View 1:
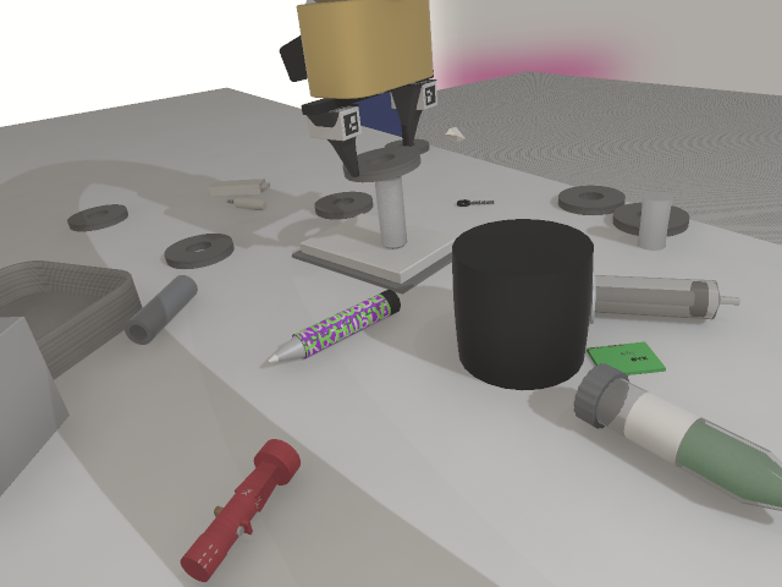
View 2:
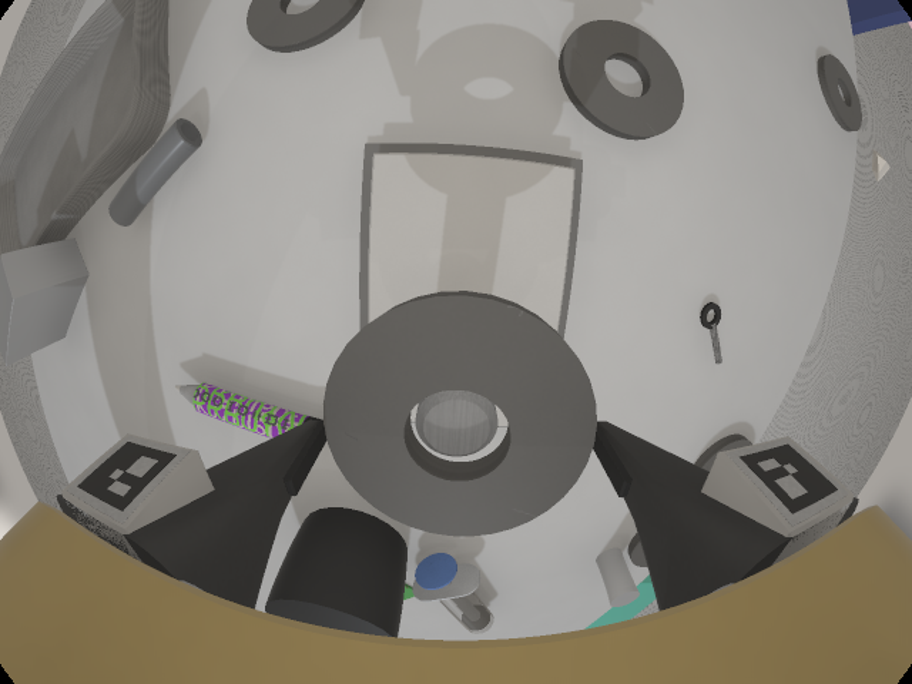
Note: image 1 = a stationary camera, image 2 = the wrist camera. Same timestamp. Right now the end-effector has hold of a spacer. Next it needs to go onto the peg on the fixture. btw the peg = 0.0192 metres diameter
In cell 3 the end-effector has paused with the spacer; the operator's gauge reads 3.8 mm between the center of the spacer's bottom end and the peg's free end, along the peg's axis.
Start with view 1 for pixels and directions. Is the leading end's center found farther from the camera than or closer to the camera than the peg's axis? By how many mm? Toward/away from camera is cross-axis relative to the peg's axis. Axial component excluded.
farther, 3.2 mm
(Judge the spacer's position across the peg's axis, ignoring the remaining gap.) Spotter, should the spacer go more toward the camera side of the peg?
Yes
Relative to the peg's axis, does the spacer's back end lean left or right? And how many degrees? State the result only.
left, 5°
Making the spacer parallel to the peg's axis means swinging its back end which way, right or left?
right
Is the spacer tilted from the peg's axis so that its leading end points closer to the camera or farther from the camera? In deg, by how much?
0°
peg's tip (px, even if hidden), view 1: (387, 174)
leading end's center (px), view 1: (382, 168)
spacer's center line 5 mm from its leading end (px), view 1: (381, 161)
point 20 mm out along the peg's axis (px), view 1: (384, 146)
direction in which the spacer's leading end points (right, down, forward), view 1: [0.18, 0.86, 0.47]
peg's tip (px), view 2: (456, 428)
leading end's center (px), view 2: (459, 421)
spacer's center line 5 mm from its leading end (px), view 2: (457, 433)
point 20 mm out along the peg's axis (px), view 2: (455, 489)
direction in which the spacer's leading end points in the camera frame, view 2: [0.07, -0.26, 0.96]
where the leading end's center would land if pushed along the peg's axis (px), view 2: (459, 412)
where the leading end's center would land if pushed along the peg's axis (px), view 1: (383, 173)
